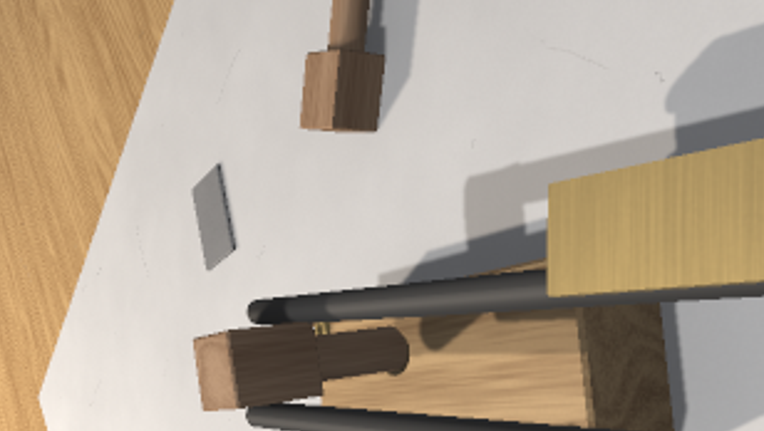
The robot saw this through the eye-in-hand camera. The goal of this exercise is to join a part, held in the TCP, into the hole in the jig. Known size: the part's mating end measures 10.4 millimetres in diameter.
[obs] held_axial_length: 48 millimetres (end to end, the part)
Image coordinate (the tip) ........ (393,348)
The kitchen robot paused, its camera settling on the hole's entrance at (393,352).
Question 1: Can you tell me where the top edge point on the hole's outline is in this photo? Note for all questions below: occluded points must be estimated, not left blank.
(392,330)
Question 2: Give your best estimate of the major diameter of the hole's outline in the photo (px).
44 px
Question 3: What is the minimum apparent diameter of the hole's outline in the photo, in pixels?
29 px
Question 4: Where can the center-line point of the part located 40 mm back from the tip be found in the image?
(245,368)
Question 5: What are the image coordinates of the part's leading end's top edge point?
(391,328)
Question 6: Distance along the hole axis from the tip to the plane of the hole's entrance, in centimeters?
0.64 cm
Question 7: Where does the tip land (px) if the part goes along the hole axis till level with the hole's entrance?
(415,347)
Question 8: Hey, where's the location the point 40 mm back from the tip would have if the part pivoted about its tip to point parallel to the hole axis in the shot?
(245,355)
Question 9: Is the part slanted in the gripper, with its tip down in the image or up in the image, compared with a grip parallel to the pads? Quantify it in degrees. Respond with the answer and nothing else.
up, 7 degrees
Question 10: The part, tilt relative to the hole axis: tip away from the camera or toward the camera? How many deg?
toward, 1 degree
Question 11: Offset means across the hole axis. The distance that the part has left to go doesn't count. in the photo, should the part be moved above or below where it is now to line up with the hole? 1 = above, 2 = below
2
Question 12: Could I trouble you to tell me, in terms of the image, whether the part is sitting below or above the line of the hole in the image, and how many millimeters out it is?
Above, 1.1 mm
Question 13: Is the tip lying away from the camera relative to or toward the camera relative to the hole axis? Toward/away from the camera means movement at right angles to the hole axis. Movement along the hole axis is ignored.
toward
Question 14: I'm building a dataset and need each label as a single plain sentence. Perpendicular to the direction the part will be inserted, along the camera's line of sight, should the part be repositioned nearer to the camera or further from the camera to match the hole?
It should be repositioned further from the camera.
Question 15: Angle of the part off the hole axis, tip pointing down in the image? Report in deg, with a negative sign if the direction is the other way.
-4
